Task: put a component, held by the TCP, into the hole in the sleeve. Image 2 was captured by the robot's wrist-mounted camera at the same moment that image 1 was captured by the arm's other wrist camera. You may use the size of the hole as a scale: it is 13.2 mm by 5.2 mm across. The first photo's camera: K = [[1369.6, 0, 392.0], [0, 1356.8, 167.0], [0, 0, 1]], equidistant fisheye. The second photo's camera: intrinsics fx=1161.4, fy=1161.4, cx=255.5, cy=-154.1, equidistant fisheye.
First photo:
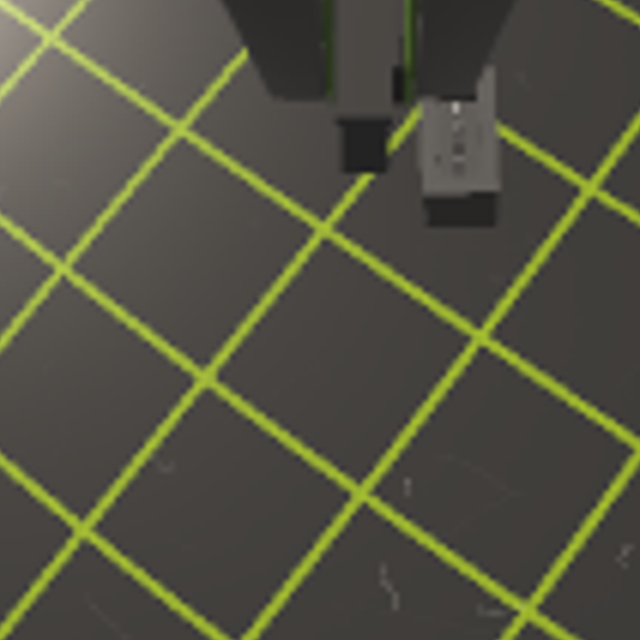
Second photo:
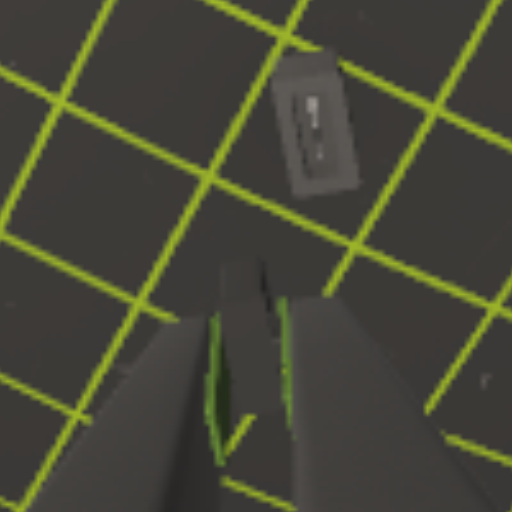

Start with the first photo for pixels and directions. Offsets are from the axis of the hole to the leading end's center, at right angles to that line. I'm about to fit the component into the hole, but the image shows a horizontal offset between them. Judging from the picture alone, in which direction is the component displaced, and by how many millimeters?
Left, 10.8 mm.
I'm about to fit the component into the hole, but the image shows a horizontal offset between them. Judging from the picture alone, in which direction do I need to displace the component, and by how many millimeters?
Right, 10.8 mm.
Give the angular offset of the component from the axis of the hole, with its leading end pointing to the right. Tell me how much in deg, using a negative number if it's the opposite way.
-4.0
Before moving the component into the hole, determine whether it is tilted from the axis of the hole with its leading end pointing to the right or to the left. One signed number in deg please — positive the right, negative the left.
-4.0
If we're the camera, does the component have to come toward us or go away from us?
away from us
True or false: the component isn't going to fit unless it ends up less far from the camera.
False
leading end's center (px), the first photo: (364, 119)
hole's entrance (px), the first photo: (458, 128)
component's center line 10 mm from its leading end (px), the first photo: (364, 75)
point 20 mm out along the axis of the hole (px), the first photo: (457, 59)
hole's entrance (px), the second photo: (316, 136)
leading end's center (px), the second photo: (251, 304)
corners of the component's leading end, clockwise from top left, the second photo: (220, 261), (261, 254), (280, 346), (241, 353)
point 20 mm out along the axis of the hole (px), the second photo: (317, 188)
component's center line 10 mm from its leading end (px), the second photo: (251, 340)
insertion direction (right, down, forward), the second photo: [0.05, -0.09, 0.99]
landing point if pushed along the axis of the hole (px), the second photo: (260, 215)
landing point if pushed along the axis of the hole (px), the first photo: (380, 209)
